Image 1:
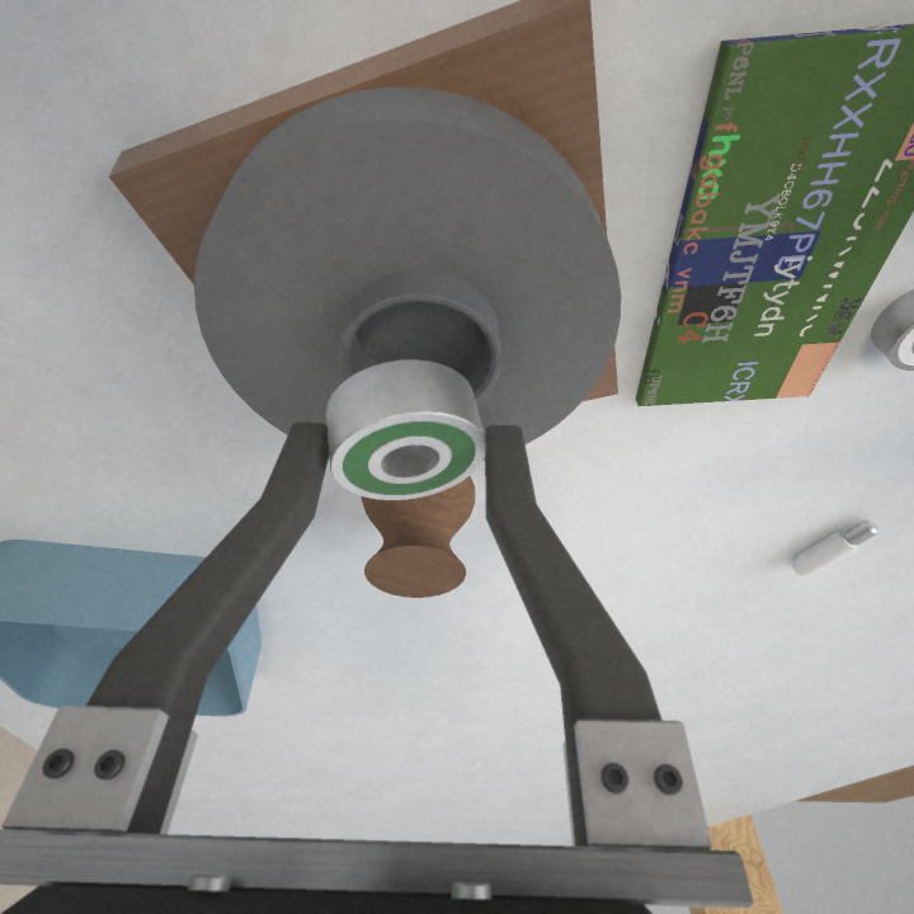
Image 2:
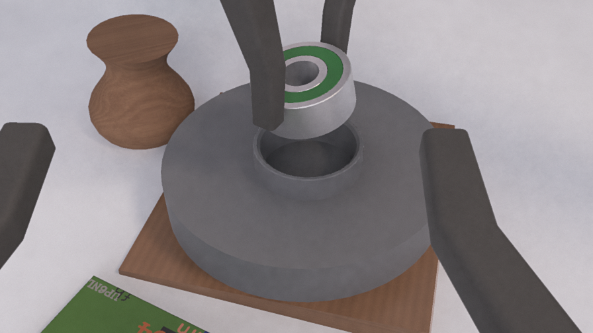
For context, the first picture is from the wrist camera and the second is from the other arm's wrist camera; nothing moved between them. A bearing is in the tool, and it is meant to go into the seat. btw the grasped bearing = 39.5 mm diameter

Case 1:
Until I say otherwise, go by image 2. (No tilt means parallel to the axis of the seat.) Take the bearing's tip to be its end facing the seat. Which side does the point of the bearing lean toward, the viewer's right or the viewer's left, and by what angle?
The viewer's right, 9.6°
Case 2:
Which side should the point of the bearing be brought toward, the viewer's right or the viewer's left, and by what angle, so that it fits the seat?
The viewer's left, 9.6°
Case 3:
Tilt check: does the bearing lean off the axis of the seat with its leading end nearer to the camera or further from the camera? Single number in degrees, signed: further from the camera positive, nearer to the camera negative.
4.8
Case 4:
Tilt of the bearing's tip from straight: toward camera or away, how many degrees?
Away, 4.8°
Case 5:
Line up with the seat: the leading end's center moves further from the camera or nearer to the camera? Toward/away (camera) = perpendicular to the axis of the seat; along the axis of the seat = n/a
nearer
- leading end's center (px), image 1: (401, 411)
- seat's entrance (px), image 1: (420, 364)
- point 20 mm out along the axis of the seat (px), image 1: (420, 417)
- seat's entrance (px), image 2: (308, 141)
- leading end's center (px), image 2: (307, 104)
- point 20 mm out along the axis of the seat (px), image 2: (307, 102)
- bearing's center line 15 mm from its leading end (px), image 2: (300, 75)
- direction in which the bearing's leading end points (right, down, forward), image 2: [0.18, 0.67, 0.72]
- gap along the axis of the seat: 14.7 mm
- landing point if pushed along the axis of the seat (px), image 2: (307, 132)
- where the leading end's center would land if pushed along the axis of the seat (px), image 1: (403, 374)
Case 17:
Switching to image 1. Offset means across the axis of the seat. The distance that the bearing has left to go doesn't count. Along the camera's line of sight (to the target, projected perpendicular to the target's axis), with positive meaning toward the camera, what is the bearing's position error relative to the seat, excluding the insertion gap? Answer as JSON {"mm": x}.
{"mm": -3.8}
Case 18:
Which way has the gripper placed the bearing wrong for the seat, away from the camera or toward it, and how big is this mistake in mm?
Away from the camera, 3.8 mm.
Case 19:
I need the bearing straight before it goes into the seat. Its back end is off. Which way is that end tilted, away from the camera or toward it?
Away from the camera.
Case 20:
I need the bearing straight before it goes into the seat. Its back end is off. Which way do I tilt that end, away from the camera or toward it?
Toward the camera.
